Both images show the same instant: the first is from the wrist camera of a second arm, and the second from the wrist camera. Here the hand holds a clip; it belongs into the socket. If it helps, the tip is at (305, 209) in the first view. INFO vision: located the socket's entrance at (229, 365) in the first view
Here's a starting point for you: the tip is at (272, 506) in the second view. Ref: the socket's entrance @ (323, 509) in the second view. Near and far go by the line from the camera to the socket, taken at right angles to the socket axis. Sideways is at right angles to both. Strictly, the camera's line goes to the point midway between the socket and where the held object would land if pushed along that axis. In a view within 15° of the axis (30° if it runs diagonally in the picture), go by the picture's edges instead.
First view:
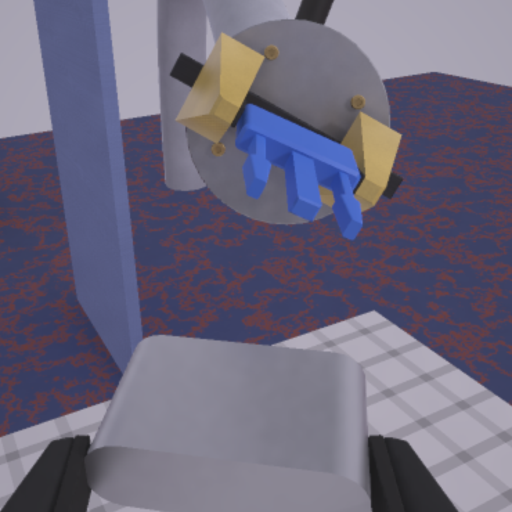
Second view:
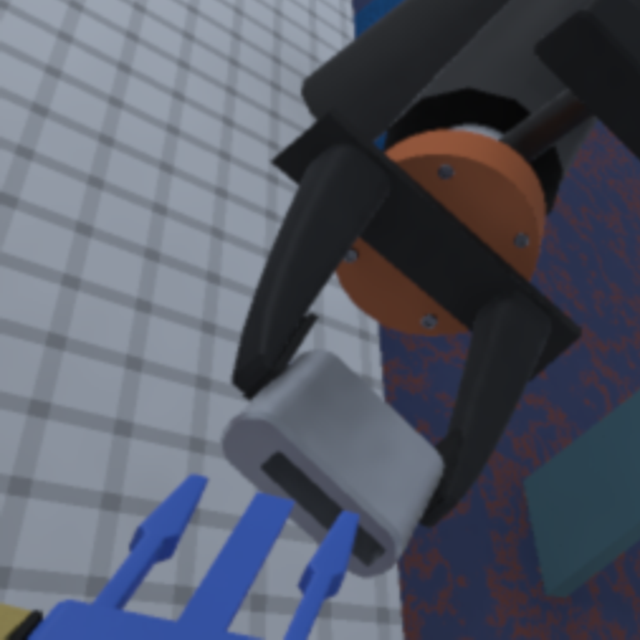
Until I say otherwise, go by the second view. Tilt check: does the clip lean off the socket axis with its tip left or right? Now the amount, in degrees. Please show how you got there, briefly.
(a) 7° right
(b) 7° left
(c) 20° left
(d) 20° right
Tip at (272, 506)
20 mm back along its center line: (213, 607)
If it were straight, that would be at (197, 598)
The difference has a component of 17.9 px right
At about 7.52 px/mm, that's 17.9 / 7.52 = 2.4 mm
Its back end leans asin(2.4 / 20) = 7° that way, so its tip points left
Final answer: b

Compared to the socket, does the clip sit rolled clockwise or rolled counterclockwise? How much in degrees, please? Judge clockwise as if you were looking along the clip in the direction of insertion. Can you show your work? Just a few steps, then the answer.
Across its tip, its midline runs from (184, 485) to (355, 527)
Matched to the socket, that would run from (205, 456) to (335, 554)
So it's rolled about 25° counterclockwise
Final answer: counterclockwise, 25°

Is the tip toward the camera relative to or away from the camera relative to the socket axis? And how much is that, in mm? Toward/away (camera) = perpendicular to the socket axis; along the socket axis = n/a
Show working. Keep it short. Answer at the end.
The second view: tip at (272, 506), socket at (323, 509)
The first view: tip at (305, 209), socket at (229, 365)
Let g be the gap along the axis, d the offset away from the second view's camera, and s the offset to the right in the second view
s ≈ -7.4 mm
In the second view it looks 2.9 mm out along the axis: 0.61 g + 0.79 d + 0.02 s = 2.9
In the first view it looks 35.4 mm out along the axis: 0.65 g - 0.76 d + 0.01 s = 35.4
Solving: g = 31.1 mm, d = -20.1 mm
Final answer: toward, 20.1 mm

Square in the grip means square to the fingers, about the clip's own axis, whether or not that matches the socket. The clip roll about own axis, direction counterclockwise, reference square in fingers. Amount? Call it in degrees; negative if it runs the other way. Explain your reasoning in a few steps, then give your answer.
Across its tip, its midline runs from (184, 485) to (355, 527)
Square in the fingers, that would run from (182, 489) to (357, 523)
So it's rolled about 3° clockwise
Final answer: -3
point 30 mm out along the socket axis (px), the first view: (250, 279)
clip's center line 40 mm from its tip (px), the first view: (295, 141)
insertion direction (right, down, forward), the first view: [-0.16, 0.44, -0.88]
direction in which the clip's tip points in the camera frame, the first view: [-0.04, 0.46, -0.89]
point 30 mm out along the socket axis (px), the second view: (241, 626)
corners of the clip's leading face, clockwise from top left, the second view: (190, 472), (360, 514), (350, 539), (179, 498)
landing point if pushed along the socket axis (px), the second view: (352, 406)
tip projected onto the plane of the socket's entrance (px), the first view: (295, 288)

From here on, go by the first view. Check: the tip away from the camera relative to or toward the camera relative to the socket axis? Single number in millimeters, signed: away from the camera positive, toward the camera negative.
-19.4

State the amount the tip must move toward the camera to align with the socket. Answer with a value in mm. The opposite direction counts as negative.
-19.4
